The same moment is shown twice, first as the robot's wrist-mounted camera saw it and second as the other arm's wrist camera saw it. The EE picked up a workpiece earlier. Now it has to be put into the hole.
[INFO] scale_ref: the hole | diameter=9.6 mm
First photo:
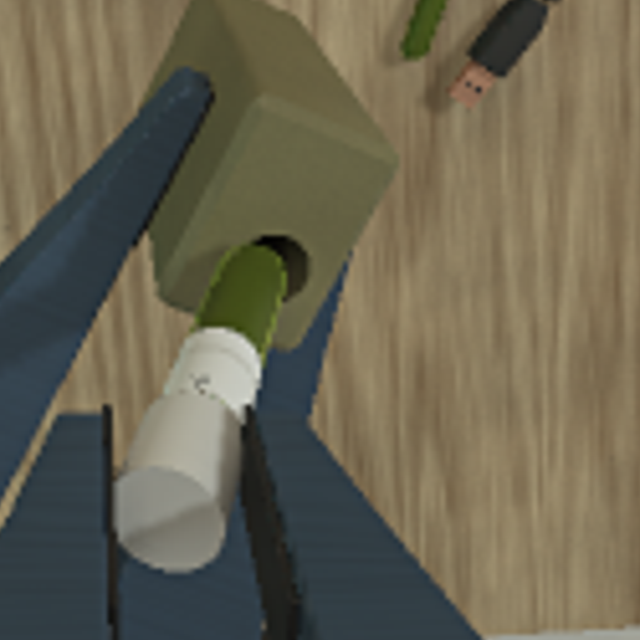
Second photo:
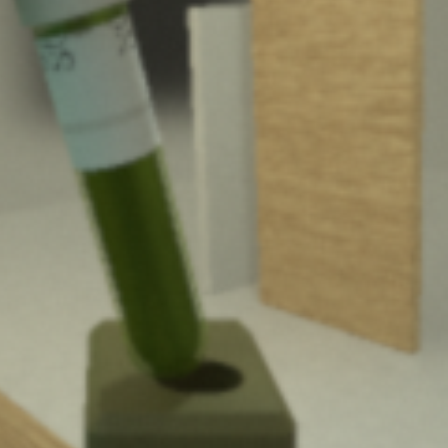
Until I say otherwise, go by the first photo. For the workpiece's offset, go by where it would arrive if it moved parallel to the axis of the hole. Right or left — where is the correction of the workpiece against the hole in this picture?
Right
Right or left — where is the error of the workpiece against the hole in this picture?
Left
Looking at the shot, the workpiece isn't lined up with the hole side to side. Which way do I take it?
Right
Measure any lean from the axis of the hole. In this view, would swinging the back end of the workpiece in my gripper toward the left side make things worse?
Yes
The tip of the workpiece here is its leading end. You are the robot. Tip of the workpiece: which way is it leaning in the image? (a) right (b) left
a
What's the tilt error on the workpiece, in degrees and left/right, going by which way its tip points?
16° right
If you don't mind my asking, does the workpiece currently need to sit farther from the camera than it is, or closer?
farther
